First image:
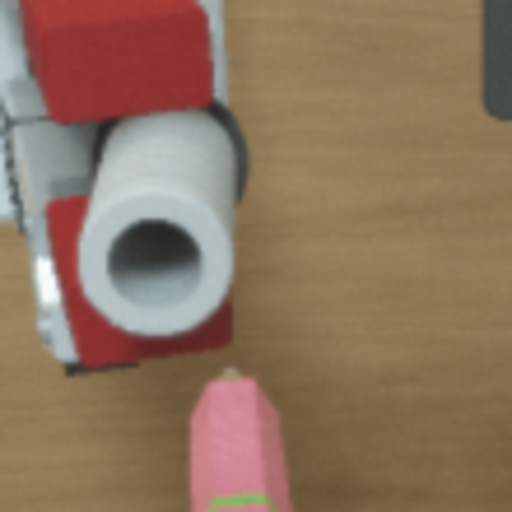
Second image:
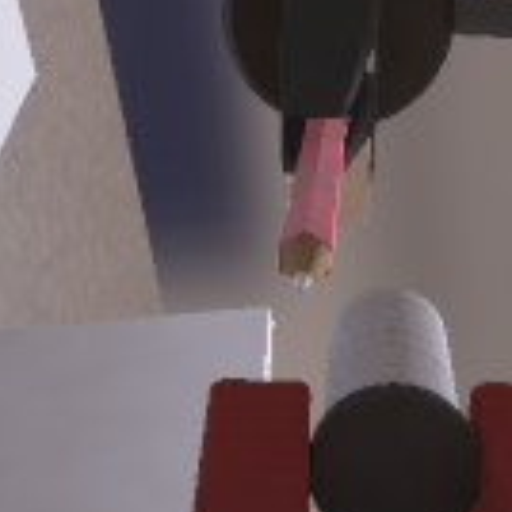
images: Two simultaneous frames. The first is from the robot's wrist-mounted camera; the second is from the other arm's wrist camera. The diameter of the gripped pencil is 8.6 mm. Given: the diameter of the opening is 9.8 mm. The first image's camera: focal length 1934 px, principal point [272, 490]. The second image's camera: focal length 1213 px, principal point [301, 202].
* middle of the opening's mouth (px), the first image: [155, 264]
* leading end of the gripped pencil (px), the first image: [229, 372]
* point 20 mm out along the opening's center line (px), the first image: [144, 336]
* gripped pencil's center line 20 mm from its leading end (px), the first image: [236, 450]
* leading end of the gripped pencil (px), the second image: [300, 288]
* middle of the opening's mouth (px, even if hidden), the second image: [387, 339]
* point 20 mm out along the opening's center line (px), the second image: [385, 289]
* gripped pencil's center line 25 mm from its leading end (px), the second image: [310, 227]
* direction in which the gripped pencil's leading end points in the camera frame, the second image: [-0.06, 0.31, -0.95]
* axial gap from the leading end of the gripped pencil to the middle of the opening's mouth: 0.7 mm
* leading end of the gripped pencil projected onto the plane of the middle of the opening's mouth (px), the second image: [300, 290]
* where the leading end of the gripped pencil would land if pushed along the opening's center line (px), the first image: [229, 370]
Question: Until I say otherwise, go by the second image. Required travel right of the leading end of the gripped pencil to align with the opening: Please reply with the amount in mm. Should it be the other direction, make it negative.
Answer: 12.1
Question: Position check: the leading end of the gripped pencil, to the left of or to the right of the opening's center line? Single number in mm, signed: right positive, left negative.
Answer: -12.1
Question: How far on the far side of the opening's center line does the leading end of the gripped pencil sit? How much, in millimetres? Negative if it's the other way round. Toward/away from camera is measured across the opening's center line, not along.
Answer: -6.4
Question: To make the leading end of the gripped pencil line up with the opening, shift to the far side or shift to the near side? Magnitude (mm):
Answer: 6.4 mm to the far side
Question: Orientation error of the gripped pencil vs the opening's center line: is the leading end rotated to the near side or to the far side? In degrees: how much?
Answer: 3° to the far side
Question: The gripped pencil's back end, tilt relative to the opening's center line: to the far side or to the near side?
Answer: near side
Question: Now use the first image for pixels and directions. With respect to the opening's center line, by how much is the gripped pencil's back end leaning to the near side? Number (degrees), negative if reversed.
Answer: 1
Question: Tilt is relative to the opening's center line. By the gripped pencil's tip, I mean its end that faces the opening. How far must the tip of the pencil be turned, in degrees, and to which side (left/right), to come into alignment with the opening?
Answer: 2 degrees, right
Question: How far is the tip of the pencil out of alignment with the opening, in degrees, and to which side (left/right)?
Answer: 2 degrees, left
